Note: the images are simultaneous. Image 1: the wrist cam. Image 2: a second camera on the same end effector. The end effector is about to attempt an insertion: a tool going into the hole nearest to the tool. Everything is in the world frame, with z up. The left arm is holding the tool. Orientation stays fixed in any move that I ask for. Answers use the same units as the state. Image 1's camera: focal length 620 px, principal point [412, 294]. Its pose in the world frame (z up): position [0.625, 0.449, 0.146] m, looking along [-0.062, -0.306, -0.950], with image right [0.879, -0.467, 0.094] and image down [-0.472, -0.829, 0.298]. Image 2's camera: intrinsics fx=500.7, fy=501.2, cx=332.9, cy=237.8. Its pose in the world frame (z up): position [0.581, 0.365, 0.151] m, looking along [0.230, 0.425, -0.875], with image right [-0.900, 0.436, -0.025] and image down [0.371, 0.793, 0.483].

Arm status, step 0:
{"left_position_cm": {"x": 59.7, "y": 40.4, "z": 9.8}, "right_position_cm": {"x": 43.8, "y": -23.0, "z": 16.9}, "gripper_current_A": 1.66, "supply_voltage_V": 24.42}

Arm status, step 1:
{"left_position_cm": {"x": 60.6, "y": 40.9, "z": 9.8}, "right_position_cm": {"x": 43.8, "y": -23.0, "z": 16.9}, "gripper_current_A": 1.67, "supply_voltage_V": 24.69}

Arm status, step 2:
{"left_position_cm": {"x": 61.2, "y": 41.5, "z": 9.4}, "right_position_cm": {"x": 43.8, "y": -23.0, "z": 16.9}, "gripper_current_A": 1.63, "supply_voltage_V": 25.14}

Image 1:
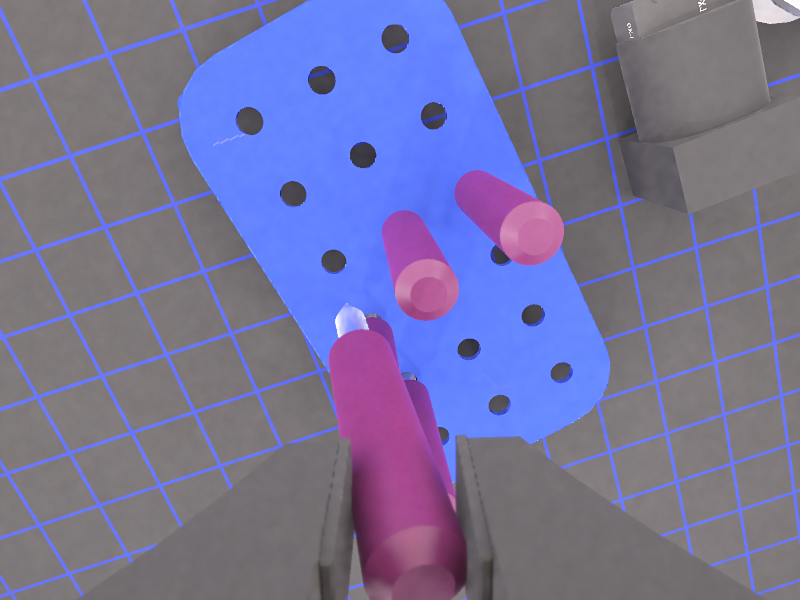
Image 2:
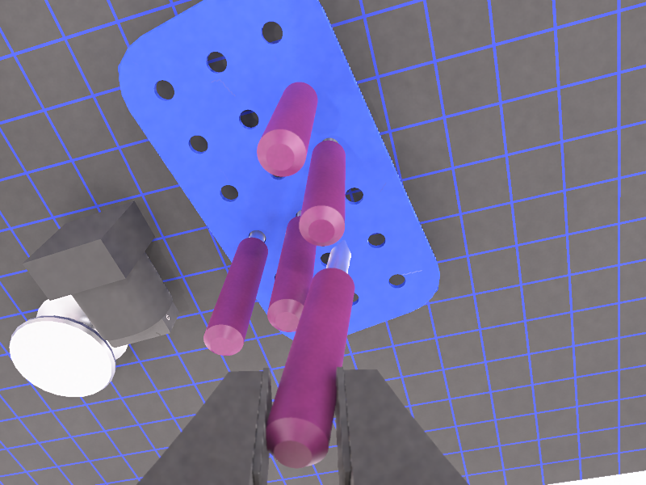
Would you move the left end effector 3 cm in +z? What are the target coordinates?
{"x": 61.2, "y": 41.5, "z": 12.4}

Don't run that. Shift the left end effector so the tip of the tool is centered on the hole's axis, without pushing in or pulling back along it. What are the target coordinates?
{"x": 61.0, "y": 41.7, "z": 9.4}
